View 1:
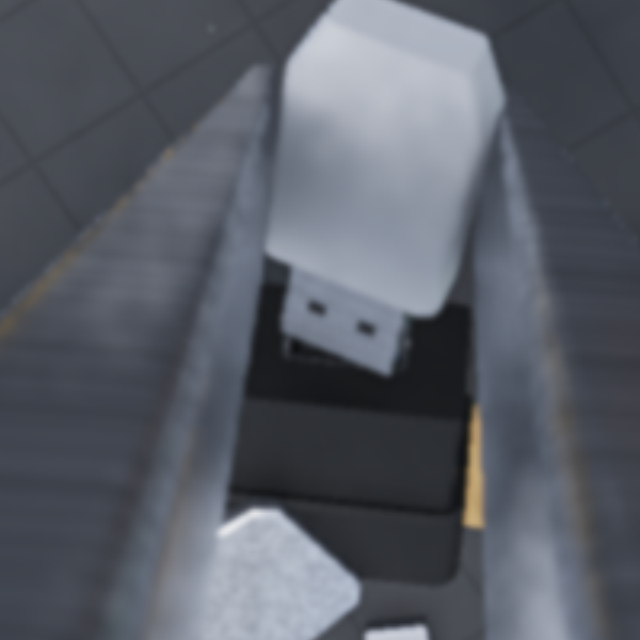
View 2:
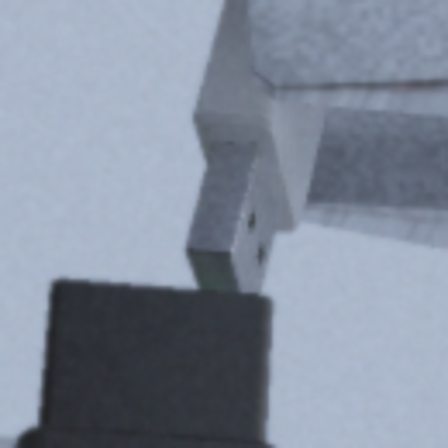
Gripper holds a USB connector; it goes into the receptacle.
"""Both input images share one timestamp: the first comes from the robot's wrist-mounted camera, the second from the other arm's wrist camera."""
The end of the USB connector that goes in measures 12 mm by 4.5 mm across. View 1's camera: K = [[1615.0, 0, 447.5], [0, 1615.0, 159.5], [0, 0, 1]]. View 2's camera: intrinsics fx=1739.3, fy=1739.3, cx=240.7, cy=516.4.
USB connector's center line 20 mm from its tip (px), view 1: (370, 204)
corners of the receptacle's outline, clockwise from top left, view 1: (292, 326), (405, 339), (401, 368), (285, 356)
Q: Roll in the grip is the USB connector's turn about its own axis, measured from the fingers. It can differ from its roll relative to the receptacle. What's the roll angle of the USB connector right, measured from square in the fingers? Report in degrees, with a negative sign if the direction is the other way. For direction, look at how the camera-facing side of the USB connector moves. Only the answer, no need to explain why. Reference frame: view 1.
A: -19
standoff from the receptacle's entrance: 5.8 mm
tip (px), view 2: (219, 289)
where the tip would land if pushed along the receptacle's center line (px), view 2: (216, 349)
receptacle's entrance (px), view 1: (346, 347)
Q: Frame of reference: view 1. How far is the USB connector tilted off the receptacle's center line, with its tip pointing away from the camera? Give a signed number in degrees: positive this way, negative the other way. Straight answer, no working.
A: 10
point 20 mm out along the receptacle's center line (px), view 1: (356, 195)
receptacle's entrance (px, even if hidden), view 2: (156, 344)
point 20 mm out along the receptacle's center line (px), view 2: (170, 143)
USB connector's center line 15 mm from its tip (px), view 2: (253, 153)
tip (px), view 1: (342, 338)
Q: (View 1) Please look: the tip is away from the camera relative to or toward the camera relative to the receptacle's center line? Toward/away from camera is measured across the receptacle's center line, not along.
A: toward
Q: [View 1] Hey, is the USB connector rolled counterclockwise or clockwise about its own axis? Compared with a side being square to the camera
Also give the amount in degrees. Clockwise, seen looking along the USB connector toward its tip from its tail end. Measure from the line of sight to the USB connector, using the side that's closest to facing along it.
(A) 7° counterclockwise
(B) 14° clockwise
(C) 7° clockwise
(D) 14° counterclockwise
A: B
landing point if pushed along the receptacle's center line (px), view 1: (339, 381)
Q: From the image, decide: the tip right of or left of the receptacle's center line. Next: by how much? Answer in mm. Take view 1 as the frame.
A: left, 0.4 mm
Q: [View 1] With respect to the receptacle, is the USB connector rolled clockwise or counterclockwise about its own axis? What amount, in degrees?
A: clockwise, 15°
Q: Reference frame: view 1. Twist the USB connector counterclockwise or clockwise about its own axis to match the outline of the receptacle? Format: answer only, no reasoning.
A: counterclockwise
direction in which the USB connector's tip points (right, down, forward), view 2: [-0.21, 0.90, -0.38]
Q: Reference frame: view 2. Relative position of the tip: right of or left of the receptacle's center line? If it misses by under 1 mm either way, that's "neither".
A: right
